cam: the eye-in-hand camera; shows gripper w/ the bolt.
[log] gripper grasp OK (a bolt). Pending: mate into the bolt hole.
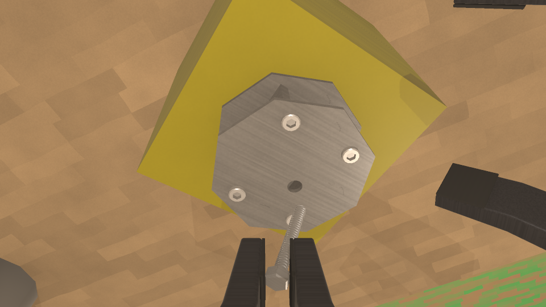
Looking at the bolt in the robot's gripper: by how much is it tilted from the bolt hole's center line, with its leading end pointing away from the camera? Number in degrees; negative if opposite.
3

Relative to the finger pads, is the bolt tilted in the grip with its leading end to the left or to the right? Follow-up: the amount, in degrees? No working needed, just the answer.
15 degrees right

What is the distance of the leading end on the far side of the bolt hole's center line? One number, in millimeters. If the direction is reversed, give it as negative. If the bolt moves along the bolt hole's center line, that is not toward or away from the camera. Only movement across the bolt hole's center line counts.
4

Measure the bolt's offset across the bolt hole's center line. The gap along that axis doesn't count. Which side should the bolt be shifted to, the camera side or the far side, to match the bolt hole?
The camera side, 4 mm.

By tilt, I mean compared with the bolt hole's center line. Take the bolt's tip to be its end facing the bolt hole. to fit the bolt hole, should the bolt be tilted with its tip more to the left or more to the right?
left

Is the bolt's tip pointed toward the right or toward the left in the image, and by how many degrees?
Toward the right, 18°

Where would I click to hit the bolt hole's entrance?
(294, 186)

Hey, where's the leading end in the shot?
(300, 209)

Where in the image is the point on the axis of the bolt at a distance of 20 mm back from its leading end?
(285, 253)

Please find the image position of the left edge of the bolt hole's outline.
(287, 187)

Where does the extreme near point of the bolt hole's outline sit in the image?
(293, 180)

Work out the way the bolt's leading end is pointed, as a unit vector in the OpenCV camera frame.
[0.26, -0.54, 0.80]

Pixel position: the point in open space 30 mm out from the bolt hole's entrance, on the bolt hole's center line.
(304, 254)

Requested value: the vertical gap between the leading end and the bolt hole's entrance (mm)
7

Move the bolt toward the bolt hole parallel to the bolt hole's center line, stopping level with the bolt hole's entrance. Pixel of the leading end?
(298, 195)

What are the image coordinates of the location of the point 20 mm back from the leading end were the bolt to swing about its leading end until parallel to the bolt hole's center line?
(307, 255)
